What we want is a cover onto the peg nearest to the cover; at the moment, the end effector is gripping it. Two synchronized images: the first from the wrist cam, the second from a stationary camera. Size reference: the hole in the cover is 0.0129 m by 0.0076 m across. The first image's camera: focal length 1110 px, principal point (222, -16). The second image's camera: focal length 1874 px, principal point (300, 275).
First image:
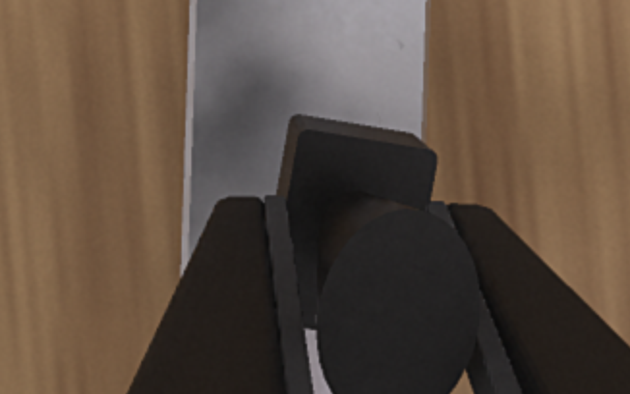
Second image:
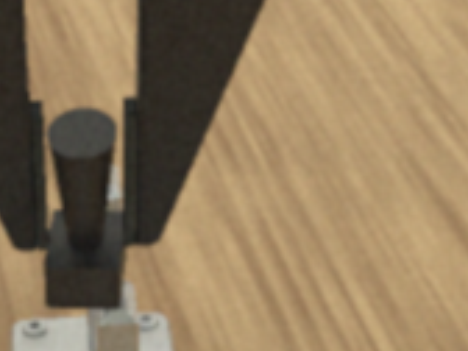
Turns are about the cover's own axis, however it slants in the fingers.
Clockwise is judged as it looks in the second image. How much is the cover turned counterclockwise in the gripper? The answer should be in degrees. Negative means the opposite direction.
-7
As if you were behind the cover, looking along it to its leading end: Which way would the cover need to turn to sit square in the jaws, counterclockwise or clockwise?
Counterclockwise
